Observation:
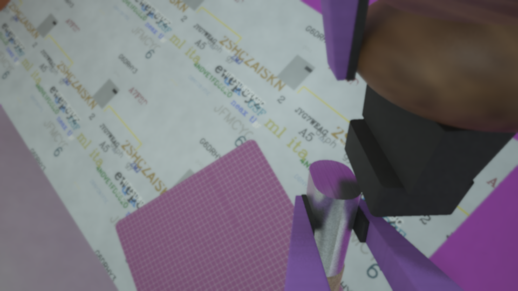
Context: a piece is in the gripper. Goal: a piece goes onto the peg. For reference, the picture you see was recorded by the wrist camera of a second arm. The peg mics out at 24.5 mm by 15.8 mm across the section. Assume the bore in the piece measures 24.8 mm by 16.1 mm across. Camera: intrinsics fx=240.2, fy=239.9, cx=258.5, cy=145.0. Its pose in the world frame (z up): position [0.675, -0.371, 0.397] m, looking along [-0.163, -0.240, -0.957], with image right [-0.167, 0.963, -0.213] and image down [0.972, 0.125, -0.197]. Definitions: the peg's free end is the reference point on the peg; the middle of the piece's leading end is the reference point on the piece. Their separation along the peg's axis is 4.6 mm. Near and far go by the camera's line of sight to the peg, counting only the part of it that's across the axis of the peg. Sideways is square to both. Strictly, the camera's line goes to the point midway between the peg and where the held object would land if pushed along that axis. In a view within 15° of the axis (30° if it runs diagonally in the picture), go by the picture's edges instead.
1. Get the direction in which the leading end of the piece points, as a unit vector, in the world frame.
[0.63, 0.02, -0.77]
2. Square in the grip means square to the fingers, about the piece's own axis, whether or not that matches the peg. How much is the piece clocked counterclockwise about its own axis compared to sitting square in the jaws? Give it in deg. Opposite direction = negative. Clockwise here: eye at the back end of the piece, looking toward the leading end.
0
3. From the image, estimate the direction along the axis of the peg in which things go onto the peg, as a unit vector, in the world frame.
[0.79, 0.00, -0.62]
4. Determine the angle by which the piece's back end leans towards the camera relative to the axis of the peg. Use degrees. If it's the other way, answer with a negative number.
12
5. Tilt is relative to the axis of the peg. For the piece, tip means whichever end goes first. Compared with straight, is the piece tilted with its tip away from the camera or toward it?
It's tilted with its tip away from the camera.
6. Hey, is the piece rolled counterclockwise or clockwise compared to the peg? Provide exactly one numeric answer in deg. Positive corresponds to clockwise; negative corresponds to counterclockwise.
1
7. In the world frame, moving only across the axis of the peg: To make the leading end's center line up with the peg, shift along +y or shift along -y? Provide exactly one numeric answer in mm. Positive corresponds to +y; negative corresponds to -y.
-17
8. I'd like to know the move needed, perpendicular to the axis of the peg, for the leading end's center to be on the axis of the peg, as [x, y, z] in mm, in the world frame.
[-0.7, -17.1, -0.9]
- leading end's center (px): [390, 175]
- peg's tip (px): [333, 177]
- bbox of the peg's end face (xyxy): [309, 159, 362, 199]
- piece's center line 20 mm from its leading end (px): [409, 125]
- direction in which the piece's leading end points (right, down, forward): [0.08, 0.77, 0.63]
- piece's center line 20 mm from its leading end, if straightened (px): [407, 118]
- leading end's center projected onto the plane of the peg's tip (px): [386, 187]
